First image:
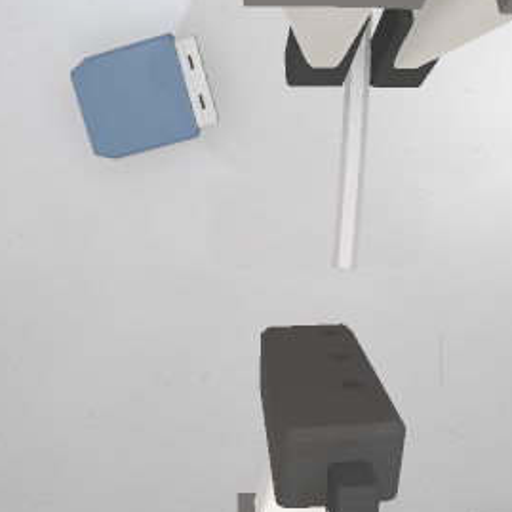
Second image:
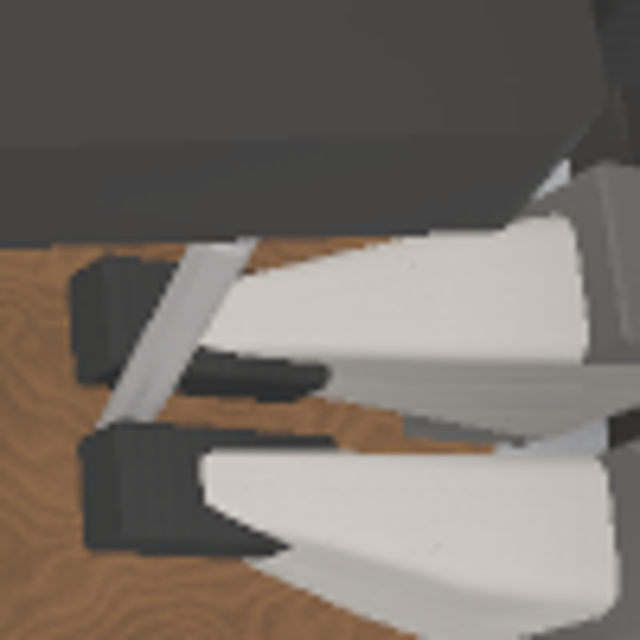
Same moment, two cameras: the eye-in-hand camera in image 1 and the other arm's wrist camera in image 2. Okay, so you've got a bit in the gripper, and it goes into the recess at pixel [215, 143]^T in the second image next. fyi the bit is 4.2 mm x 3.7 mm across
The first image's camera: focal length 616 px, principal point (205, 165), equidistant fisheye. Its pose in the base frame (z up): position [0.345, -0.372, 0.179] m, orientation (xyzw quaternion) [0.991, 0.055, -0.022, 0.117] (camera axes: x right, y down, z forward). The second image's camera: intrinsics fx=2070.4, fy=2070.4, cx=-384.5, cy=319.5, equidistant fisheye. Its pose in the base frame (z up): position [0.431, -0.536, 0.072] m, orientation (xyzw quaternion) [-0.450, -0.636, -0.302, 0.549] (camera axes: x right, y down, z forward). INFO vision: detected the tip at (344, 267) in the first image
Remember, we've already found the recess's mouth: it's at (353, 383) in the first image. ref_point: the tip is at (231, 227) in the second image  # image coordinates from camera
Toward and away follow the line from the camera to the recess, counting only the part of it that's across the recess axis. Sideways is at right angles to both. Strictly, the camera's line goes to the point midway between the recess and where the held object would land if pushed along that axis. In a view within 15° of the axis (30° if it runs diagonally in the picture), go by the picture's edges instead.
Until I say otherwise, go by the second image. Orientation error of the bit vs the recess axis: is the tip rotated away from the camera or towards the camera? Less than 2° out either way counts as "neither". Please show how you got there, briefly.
Tip at (231, 227)
30 mm back along its center line: (147, 383)
If it were straight, that would be at (171, 355)
The difference has a component of 35.9 px towards the camera
At about 11.74 px/mm, that's 35.9 / 11.74 = 3.1 mm
Its tail end leans asin(3.1 / 30) = 6° that way, so its tip points away from the camera
Final answer: Away
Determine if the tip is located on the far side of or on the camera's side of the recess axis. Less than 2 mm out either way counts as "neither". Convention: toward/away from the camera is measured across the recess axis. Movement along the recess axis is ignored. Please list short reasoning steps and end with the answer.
The second image: tip at (231, 227), recess at (215, 143)
The first image: tip at (344, 267), recess at (353, 383)
Let g be the gap along the axis, d the offset away from the second image's camera, and s the offset to the right in the second image
s ≈ 2.9 mm
In the second image it looks 4.8 mm out along the axis: 0.41 g - 0.91 d + 0.03 s = 4.8
In the first image it looks 19.5 mm out along the axis: 0.9 g - 0.29 d - 0.34 s = 19.5
Solving: g = 24.7 mm, d = 5.9 mm
Final answer: Far side
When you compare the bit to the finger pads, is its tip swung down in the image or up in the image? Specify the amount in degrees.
Up, 4°
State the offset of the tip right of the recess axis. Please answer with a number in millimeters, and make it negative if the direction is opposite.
2.9
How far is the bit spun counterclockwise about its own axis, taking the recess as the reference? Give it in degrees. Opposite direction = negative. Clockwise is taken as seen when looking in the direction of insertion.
18
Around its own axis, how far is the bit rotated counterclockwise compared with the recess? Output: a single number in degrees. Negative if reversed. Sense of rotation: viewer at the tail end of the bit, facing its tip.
18
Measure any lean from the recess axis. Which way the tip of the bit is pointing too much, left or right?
It points too much to the right.
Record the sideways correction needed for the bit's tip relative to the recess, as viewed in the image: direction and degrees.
Left, 2°
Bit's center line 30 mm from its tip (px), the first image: (356, 90)
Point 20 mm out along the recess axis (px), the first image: (359, 284)
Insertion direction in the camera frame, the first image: [0.02, 0.99, 0.11]
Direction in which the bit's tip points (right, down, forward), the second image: [-0.04, -0.38, -0.92]
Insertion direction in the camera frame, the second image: [-0.12, -0.30, -0.95]
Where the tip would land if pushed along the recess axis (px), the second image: (300, 74)
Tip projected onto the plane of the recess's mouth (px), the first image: (337, 397)
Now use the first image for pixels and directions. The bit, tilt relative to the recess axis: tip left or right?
Left
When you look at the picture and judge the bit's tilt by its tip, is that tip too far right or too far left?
The tip is too far left.
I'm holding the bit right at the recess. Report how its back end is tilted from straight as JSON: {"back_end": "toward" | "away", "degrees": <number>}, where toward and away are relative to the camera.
{"back_end": "away", "degrees": 5}
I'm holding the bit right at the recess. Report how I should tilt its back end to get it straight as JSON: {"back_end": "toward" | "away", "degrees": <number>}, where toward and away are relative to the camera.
{"back_end": "toward", "degrees": 5}
